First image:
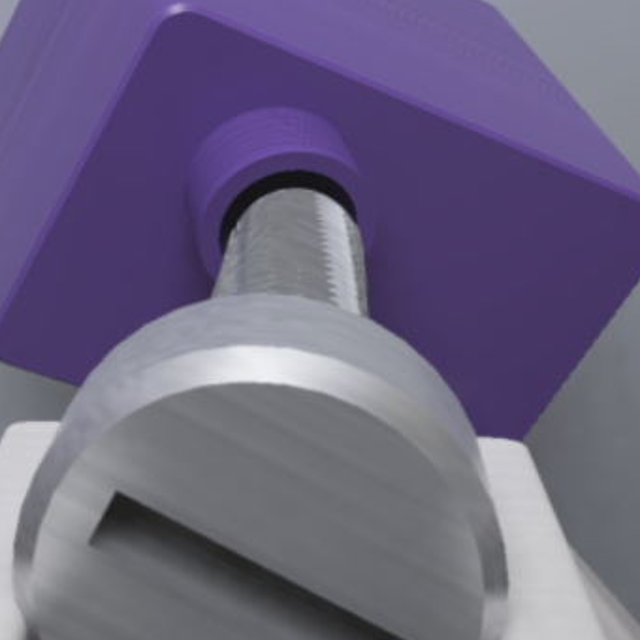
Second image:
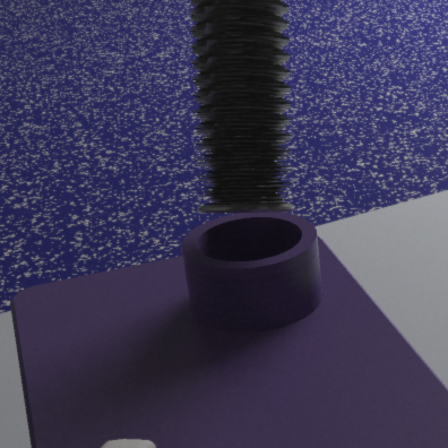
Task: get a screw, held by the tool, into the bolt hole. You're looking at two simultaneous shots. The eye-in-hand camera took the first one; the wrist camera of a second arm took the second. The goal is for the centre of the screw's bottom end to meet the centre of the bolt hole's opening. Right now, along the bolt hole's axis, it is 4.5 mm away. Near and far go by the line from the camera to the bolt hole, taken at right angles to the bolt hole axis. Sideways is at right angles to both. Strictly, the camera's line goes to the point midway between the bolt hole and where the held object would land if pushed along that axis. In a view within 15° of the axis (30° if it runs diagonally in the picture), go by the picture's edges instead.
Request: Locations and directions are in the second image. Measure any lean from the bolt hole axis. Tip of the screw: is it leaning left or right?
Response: Left.
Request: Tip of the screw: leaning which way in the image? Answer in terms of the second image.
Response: Left
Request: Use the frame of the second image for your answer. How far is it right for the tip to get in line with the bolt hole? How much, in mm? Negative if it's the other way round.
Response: 0.0
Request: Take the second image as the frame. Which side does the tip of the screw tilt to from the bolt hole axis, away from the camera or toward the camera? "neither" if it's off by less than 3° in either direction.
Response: toward
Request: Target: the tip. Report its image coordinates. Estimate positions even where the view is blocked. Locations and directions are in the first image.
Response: (296, 251)
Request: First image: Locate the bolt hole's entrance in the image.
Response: (288, 231)
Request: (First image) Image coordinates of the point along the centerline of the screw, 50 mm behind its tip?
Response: (278, 397)
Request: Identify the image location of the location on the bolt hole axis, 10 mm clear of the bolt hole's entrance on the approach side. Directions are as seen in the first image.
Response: (307, 277)
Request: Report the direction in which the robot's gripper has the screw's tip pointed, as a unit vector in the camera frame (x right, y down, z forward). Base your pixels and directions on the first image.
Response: [0.09, -0.19, 0.98]
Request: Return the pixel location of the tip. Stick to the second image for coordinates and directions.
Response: (246, 212)
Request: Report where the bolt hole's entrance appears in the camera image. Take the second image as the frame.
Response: (249, 238)
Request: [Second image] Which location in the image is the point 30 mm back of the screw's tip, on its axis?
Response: (240, 24)
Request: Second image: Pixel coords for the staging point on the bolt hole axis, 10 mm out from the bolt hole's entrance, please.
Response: (242, 181)
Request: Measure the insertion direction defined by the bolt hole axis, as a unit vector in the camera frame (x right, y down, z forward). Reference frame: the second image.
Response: [0.03, 0.89, 0.45]
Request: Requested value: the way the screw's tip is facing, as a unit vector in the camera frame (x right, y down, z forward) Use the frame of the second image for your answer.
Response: [0.02, 1.00, 0.06]
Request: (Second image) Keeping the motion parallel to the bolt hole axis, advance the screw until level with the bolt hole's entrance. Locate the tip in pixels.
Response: (249, 238)
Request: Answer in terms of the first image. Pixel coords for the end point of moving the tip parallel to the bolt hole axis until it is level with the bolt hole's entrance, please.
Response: (287, 231)
